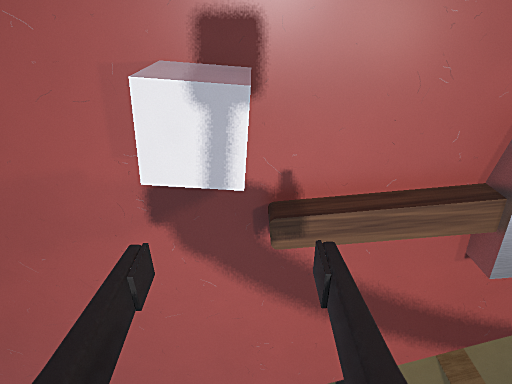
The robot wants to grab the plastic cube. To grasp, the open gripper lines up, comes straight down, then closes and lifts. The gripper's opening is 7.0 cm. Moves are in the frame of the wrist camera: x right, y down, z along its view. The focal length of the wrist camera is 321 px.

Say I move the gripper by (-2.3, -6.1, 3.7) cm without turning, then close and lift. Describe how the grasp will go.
It's held firmly, and lifts cleanly.

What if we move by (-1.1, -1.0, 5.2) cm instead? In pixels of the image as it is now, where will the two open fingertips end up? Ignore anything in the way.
(161, 223) and (279, 222)

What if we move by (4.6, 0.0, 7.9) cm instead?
(257, 234) and (360, 232)
